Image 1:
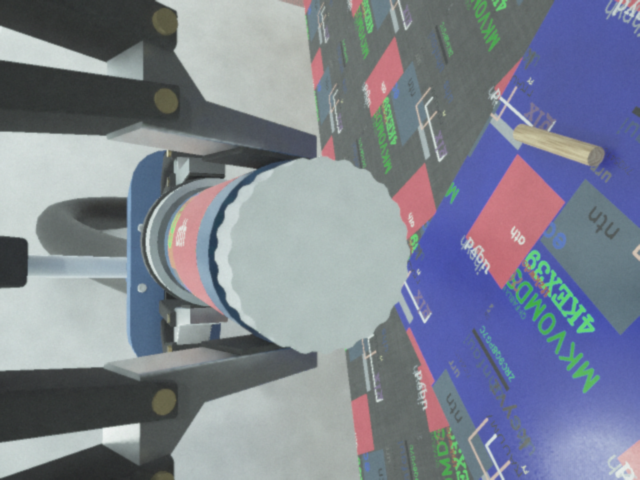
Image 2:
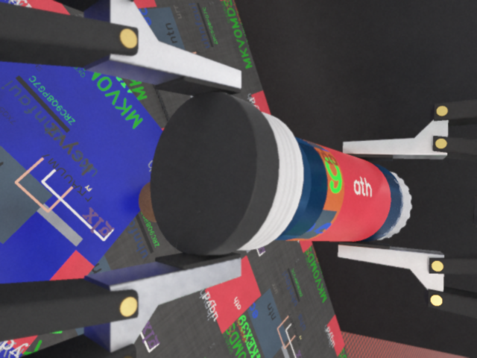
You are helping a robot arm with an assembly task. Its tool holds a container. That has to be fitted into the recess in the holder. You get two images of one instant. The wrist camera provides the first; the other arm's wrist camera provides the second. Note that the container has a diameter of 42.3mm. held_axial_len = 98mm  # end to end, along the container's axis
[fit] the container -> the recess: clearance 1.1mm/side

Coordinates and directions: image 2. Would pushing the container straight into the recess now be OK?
Yes. It's lined up and straight, so slide it straight in.
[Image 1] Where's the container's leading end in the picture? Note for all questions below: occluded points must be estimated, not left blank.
[221, 244]
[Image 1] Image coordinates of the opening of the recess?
[215, 242]
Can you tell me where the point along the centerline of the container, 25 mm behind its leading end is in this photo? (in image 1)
[237, 245]
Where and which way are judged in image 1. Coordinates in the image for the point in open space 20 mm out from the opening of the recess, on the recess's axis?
[227, 243]
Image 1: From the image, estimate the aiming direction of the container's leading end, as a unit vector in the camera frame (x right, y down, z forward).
[-0.38, -0.01, 0.92]
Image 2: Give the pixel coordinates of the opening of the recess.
[246, 180]
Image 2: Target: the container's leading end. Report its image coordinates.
[261, 184]
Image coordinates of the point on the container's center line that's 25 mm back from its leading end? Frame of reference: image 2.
[299, 190]
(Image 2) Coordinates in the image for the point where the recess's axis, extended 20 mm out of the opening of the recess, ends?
[279, 186]
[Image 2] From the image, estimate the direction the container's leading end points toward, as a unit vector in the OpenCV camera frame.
[-0.70, -0.13, -0.70]
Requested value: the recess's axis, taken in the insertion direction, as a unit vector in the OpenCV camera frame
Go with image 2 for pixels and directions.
[-0.70, -0.13, -0.70]
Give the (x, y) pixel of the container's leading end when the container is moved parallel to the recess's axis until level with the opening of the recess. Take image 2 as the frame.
[245, 181]
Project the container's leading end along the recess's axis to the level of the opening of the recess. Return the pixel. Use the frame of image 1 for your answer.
[216, 243]
